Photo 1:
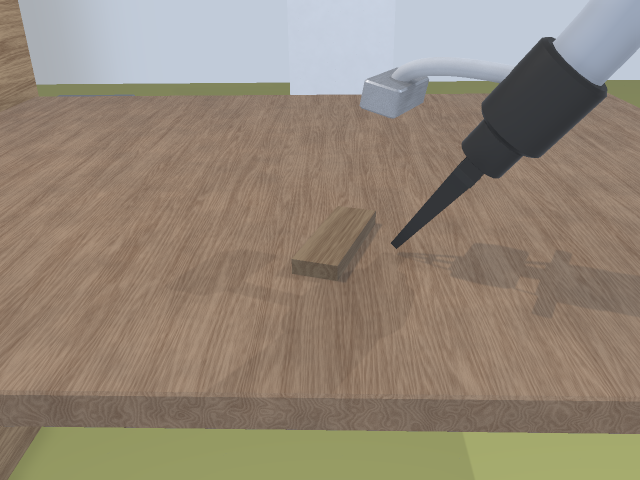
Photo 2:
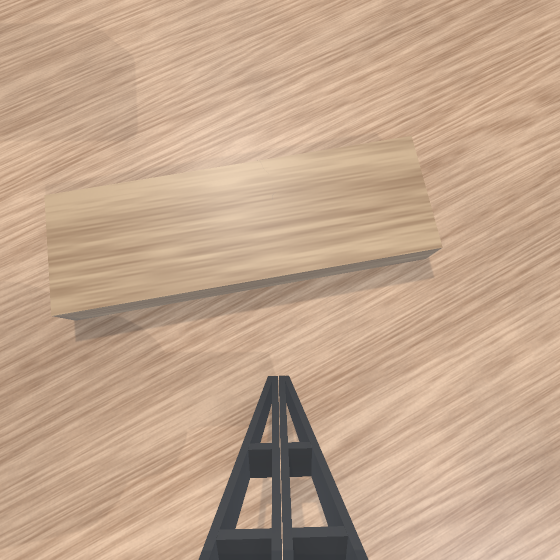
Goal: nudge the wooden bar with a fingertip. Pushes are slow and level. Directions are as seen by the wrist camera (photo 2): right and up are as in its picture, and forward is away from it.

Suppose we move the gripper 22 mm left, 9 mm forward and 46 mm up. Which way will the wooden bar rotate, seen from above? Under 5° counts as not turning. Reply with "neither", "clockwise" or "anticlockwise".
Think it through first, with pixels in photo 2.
The push goes from (278, 385) to (215, 244).
In photo 2, it goes mostly up.
The center of mass is at (243, 228).
The push's line passes left of the center of mass.
Pushing up, left of the center of mass, turns it clockwise.
Answer: clockwise
